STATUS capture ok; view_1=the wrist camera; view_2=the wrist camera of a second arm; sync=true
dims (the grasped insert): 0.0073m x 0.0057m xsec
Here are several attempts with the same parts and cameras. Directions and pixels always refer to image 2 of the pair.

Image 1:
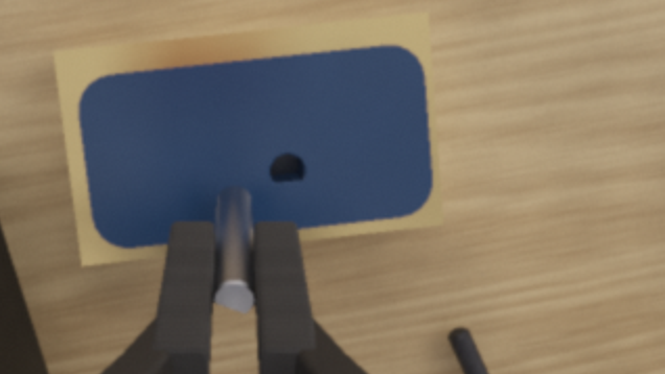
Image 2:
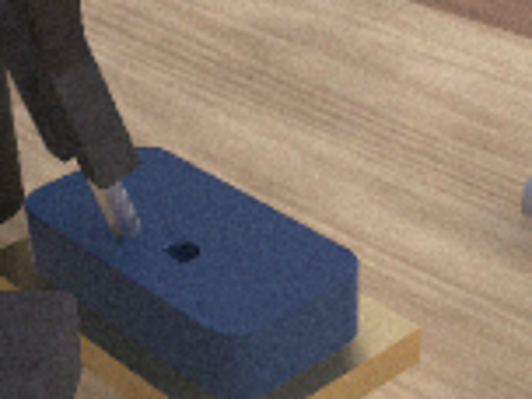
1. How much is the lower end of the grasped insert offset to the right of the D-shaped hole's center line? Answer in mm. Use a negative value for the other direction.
-11
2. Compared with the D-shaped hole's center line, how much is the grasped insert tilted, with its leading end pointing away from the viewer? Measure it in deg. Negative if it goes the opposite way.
6
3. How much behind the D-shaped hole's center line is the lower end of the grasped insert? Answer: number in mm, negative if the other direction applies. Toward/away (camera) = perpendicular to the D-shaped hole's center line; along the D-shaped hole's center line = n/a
7
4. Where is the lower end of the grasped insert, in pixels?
(125, 231)
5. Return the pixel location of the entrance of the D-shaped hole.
(180, 251)
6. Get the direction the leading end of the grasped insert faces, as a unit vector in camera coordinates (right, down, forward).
[0.26, 0.76, 0.59]

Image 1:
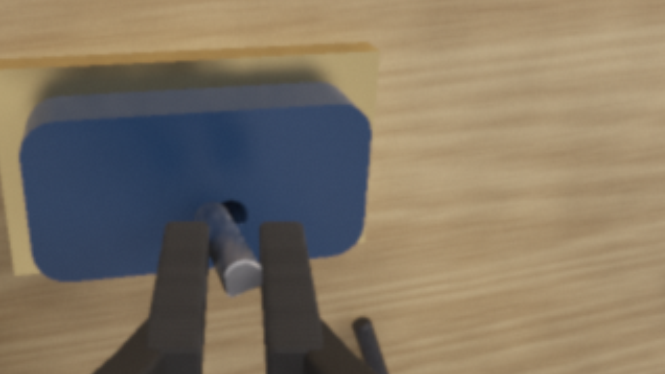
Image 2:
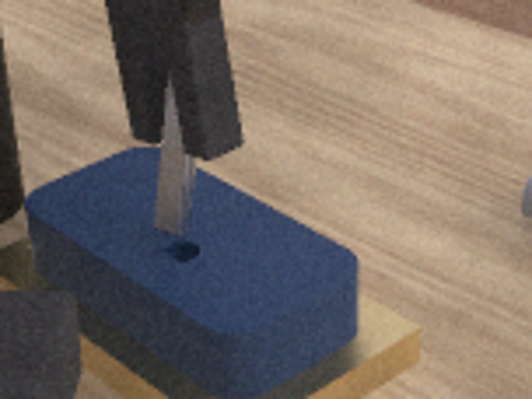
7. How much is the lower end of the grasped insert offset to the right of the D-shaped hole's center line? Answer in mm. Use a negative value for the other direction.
-1
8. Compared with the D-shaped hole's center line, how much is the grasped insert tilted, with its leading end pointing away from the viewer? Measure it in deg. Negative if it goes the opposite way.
-6
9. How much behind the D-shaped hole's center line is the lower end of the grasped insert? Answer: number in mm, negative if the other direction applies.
5
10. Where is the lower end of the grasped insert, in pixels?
(171, 229)
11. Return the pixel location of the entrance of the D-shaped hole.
(180, 251)
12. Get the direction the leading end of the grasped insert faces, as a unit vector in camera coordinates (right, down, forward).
[-0.13, 0.92, 0.36]

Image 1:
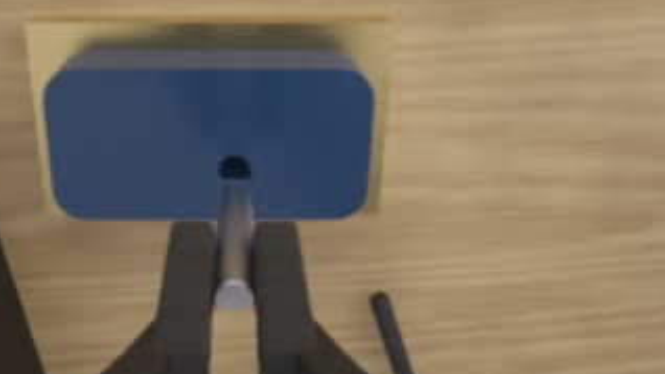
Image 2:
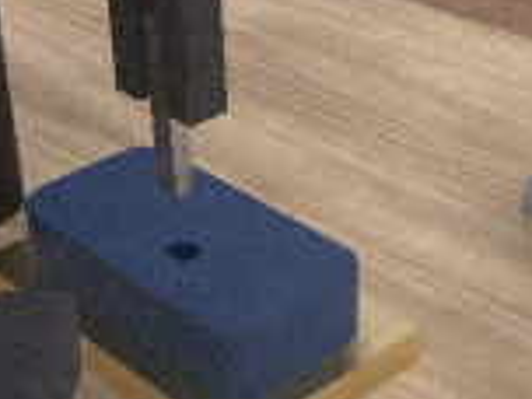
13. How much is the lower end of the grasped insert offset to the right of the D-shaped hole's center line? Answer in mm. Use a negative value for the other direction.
0
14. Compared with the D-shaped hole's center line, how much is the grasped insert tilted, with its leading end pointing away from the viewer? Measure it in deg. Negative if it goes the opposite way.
0
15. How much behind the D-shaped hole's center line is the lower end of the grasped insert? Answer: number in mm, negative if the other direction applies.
0
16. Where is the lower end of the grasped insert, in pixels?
(175, 189)
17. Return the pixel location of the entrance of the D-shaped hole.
(180, 251)
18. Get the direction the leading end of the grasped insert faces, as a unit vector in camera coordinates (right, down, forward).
[0.02, 0.87, 0.49]
